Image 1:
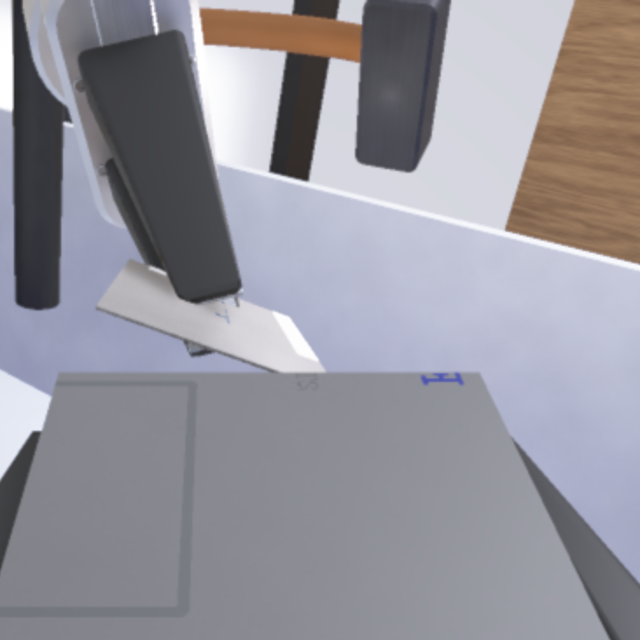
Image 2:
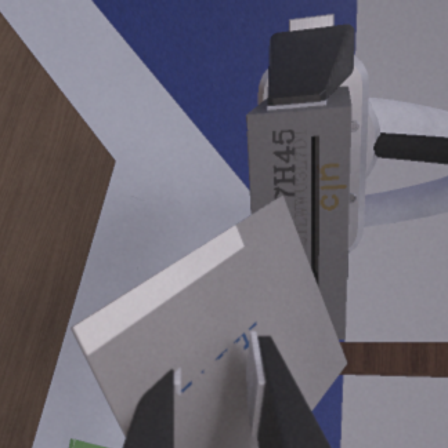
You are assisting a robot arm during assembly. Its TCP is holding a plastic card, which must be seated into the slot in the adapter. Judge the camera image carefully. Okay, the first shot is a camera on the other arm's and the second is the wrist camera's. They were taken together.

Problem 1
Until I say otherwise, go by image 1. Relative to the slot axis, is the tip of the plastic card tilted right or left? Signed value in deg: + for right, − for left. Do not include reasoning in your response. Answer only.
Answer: +3.4

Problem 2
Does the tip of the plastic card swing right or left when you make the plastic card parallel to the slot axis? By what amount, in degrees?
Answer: Left, 3.4°

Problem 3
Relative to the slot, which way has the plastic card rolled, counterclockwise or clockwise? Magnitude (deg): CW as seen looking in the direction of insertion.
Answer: Counterclockwise, 20.9°

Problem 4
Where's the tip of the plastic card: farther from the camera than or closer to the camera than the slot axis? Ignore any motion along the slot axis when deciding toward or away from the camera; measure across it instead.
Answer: Closer

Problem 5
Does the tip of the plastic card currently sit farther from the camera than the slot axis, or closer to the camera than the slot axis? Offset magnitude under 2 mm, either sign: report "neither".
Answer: neither

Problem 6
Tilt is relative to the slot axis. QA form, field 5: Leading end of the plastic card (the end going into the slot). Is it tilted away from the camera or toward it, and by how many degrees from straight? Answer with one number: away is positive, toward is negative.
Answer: -20.1°

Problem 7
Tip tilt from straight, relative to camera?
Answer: 20.1° toward the camera.

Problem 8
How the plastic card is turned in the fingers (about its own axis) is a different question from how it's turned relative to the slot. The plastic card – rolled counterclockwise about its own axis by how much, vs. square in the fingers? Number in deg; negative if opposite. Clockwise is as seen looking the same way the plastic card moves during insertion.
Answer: +29.1

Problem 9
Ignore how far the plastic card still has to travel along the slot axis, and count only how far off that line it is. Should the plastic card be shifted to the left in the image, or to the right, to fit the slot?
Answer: It should be shifted to the right.
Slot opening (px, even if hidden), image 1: [277, 415]
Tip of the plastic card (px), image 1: [220, 352]
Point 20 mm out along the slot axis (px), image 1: [271, 355]
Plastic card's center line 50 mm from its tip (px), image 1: [213, 309]
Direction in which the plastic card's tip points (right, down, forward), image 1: [0.03, 0.32, -0.95]
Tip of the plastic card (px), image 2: [315, 282]
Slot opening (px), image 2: [315, 227]
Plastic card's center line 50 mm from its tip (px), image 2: [230, 364]
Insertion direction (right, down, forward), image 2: [0.25, -0.44, 0.86]
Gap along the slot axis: 20.0 mm
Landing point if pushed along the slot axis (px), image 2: [317, 259]
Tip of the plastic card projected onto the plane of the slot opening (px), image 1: [221, 412]
